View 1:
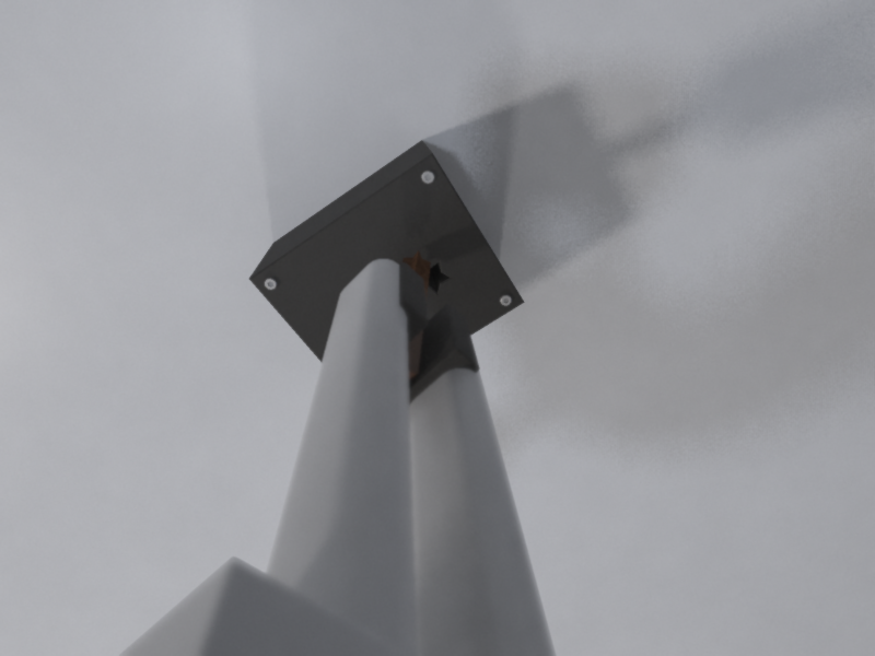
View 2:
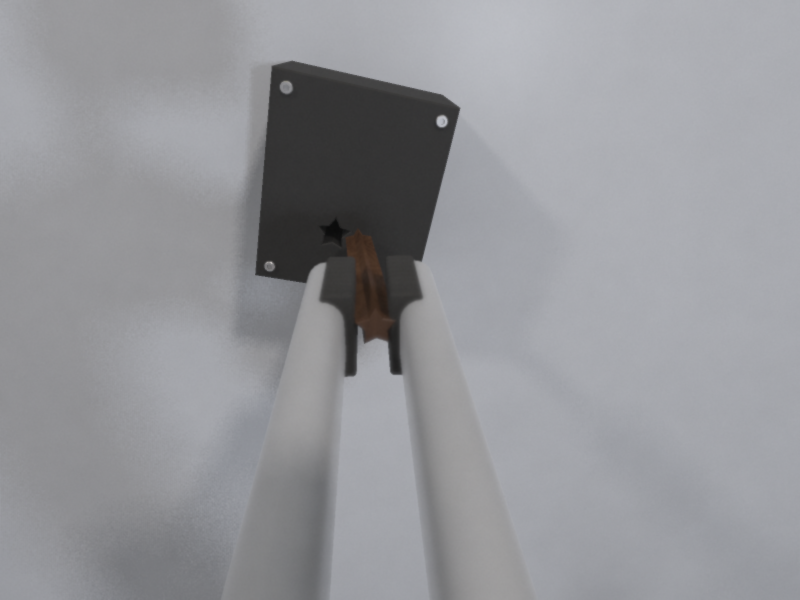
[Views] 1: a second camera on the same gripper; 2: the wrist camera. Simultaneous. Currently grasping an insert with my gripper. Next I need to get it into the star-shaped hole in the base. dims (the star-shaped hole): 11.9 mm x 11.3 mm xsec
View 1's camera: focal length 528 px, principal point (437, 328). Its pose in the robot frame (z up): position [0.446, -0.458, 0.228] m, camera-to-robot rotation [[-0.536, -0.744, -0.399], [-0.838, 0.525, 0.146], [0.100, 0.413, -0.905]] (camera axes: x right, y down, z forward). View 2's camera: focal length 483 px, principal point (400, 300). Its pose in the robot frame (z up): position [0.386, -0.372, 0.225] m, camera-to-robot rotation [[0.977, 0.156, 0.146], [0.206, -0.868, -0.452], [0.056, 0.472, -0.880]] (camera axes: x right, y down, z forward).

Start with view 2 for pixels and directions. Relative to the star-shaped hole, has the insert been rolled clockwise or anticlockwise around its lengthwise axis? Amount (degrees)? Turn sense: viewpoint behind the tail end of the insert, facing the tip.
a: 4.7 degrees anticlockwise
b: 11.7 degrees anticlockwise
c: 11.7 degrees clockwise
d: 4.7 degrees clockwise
b
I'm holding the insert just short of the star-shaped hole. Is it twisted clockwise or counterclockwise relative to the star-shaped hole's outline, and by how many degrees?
Counterclockwise, 11.7 degrees.
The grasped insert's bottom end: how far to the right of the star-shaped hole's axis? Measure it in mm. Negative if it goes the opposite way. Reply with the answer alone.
9.6
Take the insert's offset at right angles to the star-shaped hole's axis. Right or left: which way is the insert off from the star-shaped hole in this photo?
It's off to the right.
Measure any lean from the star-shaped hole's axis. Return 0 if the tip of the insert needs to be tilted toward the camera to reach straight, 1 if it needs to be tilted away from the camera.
0
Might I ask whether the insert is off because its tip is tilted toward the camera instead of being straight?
No
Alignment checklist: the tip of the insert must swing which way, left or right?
right
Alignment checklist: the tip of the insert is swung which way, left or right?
left
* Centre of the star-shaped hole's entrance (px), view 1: (433, 277)
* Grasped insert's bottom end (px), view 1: (416, 263)
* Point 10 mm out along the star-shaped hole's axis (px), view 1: (435, 287)
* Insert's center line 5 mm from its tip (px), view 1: (415, 268)
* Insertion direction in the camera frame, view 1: [-0.10, -0.41, 0.91]
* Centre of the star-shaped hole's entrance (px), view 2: (333, 234)
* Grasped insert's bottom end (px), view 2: (358, 240)
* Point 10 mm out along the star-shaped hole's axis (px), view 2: (331, 243)
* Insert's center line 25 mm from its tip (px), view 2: (362, 260)
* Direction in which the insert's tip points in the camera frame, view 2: [-0.13, -0.38, 0.92]
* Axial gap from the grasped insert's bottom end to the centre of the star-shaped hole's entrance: 5.8 mm
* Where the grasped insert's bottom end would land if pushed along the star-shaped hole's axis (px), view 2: (358, 235)
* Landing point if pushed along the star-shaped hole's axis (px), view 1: (415, 258)
